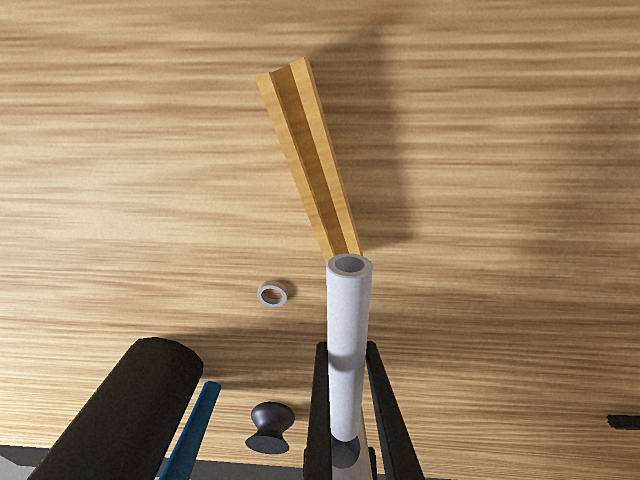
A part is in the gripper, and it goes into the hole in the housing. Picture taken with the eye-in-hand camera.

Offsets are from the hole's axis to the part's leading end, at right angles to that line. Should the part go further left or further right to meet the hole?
left
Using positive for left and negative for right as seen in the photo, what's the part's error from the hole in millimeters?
-1 mm
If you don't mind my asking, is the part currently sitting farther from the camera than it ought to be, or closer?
farther
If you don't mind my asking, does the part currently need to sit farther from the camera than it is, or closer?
closer
